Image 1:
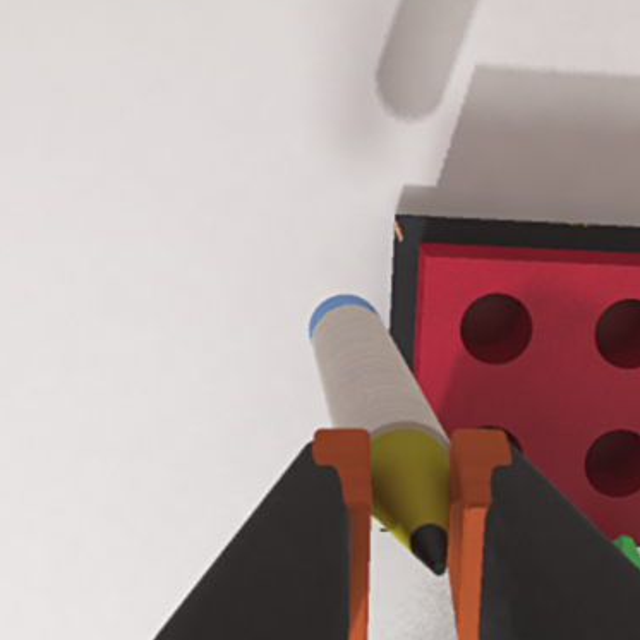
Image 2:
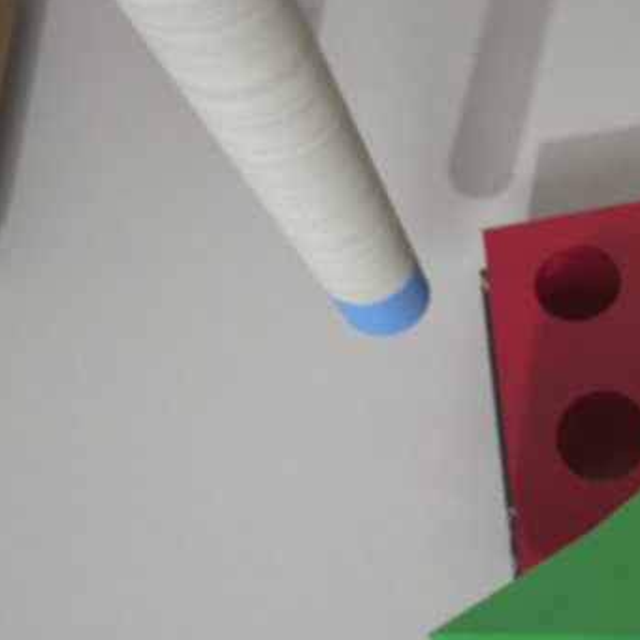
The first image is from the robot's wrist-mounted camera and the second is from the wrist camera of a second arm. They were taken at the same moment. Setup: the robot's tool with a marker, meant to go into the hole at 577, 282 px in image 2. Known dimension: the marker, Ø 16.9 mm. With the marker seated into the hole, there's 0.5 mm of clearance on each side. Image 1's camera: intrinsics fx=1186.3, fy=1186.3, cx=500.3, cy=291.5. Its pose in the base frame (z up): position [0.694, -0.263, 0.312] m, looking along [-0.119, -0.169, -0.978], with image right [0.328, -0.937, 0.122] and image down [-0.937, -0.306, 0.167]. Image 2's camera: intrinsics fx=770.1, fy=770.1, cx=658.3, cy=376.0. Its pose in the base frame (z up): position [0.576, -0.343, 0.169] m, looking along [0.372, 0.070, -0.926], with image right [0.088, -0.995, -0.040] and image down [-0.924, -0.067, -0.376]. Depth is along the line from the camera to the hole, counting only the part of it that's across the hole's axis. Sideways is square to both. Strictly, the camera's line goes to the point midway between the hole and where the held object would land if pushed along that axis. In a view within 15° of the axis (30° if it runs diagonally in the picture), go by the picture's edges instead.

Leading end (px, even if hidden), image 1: [344, 328]
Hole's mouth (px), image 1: [496, 328]
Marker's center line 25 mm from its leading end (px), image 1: [354, 353]
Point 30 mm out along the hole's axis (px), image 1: [512, 356]
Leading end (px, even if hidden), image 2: [387, 299]
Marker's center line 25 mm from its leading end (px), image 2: [345, 226]
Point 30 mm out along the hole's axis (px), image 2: [552, 195]
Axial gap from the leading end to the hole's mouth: 6.8 mm
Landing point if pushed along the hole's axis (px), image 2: [399, 315]
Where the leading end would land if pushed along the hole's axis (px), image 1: [344, 323]
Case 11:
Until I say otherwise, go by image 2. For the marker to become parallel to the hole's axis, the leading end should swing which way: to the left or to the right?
Right
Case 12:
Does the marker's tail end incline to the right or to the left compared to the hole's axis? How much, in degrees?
5 deg right
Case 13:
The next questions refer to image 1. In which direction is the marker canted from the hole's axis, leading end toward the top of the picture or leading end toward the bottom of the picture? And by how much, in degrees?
1 deg up
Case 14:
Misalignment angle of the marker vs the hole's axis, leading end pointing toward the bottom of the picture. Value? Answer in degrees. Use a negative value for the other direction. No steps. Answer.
-1
